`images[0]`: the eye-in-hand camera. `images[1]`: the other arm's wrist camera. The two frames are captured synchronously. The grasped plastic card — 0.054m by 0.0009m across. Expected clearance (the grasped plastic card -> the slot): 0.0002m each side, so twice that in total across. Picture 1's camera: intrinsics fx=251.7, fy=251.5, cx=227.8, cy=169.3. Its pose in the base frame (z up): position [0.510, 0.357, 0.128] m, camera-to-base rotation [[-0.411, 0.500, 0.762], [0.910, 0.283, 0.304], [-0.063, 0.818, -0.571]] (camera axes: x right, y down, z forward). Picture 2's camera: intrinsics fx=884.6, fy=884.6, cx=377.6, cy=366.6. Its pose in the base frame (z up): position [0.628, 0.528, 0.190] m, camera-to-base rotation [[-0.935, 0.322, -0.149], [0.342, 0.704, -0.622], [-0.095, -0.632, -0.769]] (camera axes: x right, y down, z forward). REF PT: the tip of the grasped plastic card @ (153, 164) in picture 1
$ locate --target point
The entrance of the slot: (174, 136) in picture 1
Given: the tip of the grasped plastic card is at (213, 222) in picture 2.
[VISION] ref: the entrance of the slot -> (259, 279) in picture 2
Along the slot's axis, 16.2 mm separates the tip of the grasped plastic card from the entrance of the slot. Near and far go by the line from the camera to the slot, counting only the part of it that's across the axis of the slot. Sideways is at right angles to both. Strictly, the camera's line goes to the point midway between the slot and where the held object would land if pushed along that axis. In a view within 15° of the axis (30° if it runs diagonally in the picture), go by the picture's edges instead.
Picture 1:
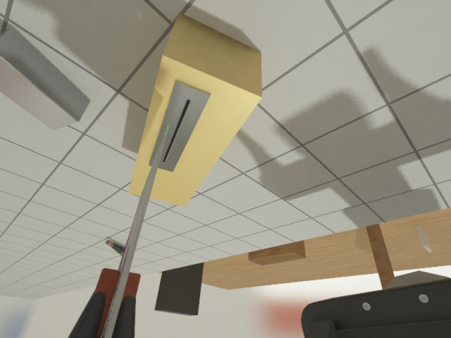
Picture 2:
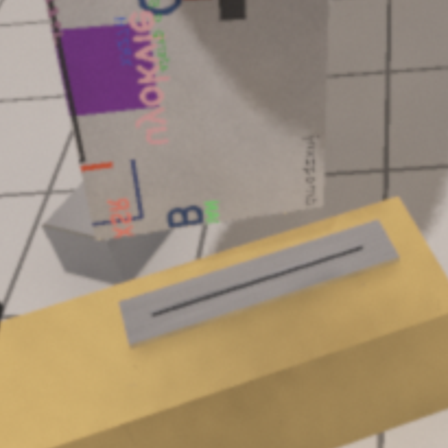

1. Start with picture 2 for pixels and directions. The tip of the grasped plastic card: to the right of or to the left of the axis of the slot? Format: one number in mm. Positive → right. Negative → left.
-6.7
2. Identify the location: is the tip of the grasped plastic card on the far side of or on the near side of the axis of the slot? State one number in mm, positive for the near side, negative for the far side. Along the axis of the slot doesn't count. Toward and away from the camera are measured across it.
-5.7
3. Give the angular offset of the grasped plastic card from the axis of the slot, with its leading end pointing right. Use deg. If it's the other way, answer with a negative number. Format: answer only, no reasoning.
-10.0
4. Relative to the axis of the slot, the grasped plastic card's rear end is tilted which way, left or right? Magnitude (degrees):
right, 10.0°
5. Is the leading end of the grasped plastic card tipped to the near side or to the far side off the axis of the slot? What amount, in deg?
near side, 1.0°
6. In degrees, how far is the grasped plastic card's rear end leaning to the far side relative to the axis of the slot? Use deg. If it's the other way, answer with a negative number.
1.0
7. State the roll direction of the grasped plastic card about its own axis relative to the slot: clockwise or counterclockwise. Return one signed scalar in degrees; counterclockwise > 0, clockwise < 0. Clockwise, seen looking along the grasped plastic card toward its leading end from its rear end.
-1.3
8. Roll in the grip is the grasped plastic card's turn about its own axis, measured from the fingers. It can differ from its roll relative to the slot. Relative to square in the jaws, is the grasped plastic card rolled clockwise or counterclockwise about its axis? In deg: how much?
0.0°
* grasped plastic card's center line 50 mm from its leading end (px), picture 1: (125, 257)
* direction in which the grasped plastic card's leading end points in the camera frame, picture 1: [0.00, -0.72, 0.70]
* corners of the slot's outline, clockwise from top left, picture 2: (155, 310), (358, 245), (359, 248), (156, 314)
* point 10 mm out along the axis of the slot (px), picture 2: (250, 249)
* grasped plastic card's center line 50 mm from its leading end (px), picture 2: (195, 16)
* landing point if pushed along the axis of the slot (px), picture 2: (228, 271)
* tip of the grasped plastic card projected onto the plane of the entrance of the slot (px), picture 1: (160, 140)
